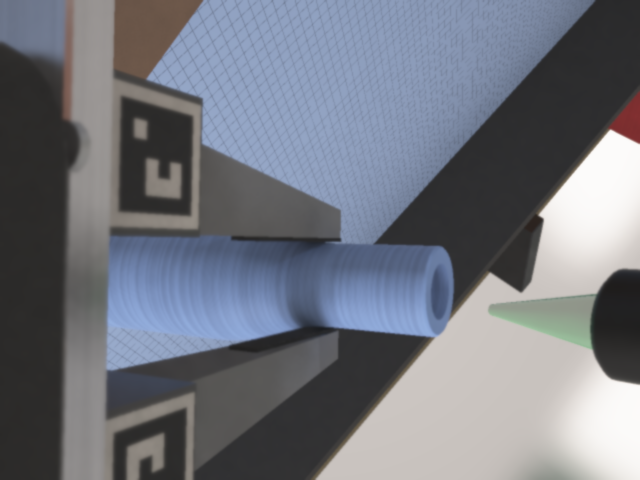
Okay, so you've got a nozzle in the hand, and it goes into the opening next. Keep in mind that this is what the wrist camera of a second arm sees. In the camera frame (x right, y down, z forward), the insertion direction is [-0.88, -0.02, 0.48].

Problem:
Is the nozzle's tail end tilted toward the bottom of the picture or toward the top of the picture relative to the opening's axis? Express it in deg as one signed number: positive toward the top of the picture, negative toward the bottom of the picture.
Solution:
-1.7

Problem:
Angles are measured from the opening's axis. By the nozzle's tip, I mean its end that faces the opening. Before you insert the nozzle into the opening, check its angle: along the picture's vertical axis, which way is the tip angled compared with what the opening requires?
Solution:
Up

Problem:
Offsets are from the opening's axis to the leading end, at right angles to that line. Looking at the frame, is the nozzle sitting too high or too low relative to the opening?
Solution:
Too low

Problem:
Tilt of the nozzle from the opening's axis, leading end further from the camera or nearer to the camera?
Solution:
further

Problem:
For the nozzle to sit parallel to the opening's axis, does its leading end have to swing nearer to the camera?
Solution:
yes

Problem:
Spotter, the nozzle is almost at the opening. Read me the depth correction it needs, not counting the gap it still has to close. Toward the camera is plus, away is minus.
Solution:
-6.0 mm

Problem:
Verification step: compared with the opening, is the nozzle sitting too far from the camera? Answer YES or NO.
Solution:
NO
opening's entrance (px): (440, 291)
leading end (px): (491, 309)
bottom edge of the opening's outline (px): (438, 319)
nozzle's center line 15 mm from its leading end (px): (577, 319)
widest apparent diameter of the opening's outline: 56 px
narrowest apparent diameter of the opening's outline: 18 px
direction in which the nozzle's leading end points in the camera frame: [-0.63, -0.01, 0.77]
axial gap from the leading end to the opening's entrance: 10.8 mm
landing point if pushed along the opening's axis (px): (428, 304)
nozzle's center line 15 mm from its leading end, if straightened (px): (590, 316)
